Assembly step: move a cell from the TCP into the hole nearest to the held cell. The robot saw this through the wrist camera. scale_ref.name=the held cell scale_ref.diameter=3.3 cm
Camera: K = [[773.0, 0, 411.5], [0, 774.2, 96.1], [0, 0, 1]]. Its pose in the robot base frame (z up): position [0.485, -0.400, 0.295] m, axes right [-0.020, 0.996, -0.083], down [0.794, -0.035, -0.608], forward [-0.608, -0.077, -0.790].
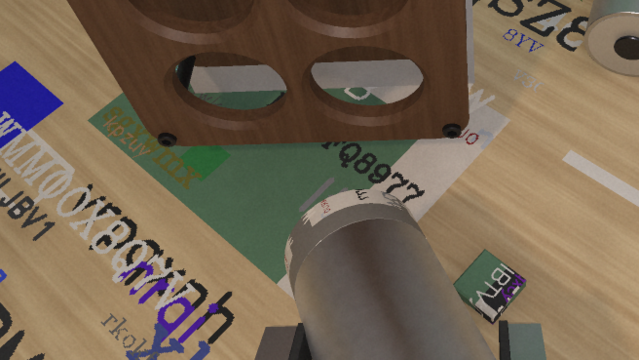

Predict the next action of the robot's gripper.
Tilt the cell's rear end 17° left and 28° away from the camera, pivoting on its tip. Shift the cell 1 mm right and 6 mm away from the camera. Then push it straight in.

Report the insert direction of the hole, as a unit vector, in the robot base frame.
[-1.00, 0.00, 0.00]

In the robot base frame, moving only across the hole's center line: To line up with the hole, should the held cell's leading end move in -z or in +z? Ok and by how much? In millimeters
-z, 6 mm

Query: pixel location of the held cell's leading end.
[352, 246]

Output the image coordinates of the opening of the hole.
[366, 88]

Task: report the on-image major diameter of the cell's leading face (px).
138 px

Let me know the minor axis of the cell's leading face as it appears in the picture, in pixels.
106 px

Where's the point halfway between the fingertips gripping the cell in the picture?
[403, 338]

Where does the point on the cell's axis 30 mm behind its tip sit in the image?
[388, 331]

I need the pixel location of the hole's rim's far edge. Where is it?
[363, 122]

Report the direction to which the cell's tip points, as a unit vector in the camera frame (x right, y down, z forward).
[-0.32, -0.42, 0.85]

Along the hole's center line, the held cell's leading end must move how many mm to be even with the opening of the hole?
53 mm

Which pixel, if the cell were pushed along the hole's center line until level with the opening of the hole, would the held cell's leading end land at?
[364, 75]
